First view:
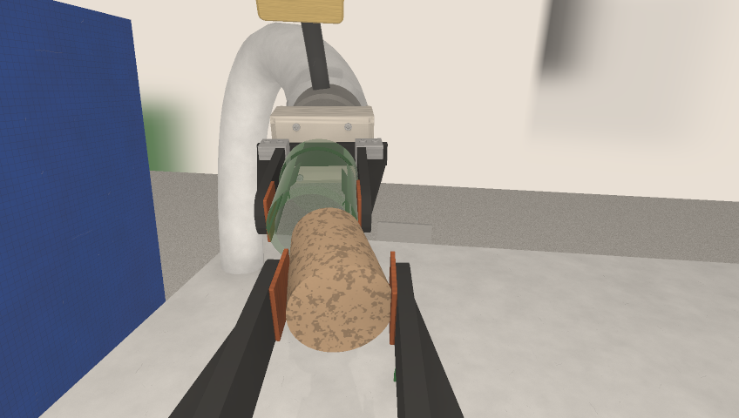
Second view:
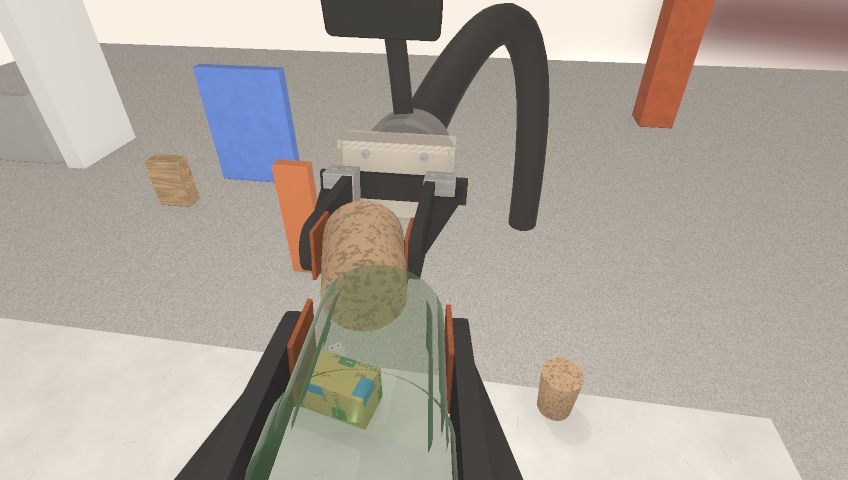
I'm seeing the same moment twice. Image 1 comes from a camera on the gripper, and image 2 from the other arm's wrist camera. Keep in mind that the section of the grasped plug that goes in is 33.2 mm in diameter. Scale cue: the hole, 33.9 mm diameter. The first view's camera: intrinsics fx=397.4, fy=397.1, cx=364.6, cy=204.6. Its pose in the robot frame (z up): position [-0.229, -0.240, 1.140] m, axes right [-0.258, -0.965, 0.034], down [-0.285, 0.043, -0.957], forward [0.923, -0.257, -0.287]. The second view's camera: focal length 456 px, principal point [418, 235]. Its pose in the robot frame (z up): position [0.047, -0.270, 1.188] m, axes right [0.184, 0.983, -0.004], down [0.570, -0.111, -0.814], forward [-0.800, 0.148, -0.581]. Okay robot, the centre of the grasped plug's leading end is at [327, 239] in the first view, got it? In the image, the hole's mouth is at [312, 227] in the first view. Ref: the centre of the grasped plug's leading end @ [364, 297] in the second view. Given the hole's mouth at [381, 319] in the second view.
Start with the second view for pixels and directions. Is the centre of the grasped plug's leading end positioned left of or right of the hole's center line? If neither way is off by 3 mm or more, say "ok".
Left

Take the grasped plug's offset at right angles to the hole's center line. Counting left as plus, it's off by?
7.1 mm

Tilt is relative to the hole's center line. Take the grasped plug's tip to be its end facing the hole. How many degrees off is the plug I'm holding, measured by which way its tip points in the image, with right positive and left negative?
7.9°

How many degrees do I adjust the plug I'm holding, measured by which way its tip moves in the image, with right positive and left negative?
-7.9°
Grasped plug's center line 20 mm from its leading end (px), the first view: [332, 266]
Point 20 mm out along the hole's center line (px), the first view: [309, 252]
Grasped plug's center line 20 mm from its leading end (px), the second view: [364, 267]
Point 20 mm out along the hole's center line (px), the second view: [386, 287]
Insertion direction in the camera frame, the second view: [-0.02, 0.43, -0.90]
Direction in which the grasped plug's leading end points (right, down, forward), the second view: [0.11, 0.45, -0.88]
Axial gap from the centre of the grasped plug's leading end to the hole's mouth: 11.6 mm
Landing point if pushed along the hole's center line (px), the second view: [359, 316]
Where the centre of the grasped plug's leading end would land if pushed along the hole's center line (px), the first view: [328, 226]
